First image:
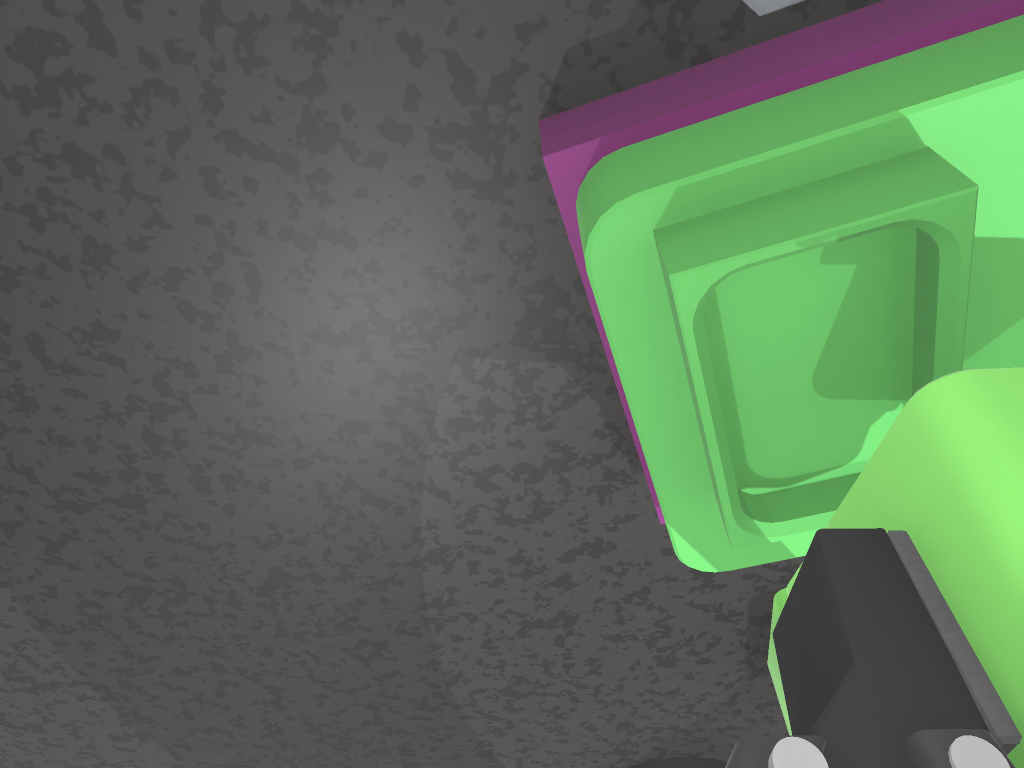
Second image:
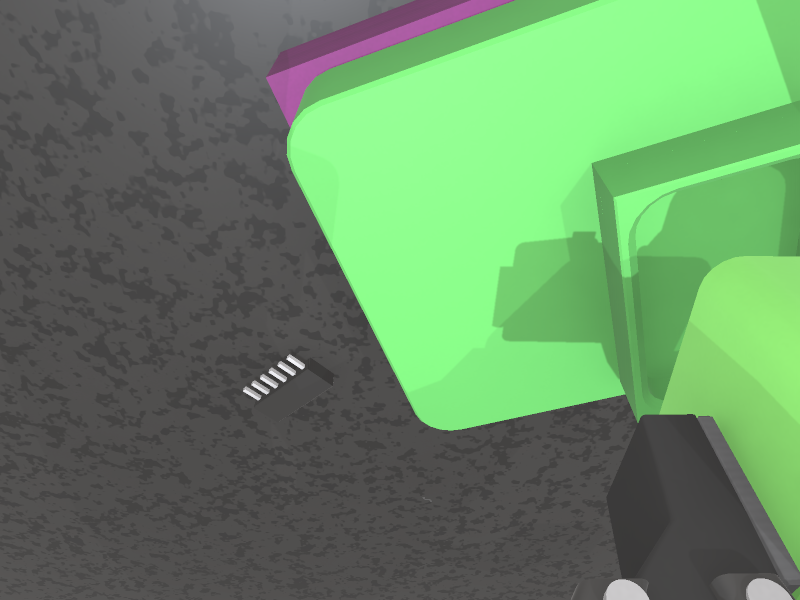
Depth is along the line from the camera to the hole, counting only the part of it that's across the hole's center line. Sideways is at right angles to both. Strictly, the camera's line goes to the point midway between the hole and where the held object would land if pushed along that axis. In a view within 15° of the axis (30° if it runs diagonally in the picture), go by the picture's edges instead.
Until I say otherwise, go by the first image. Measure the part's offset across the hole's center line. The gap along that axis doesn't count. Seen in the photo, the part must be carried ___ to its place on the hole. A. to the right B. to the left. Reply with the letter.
B

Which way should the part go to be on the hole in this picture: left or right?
left

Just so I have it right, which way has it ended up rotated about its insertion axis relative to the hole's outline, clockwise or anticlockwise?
Clockwise

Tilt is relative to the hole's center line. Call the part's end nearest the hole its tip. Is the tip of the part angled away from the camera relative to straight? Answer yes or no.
no
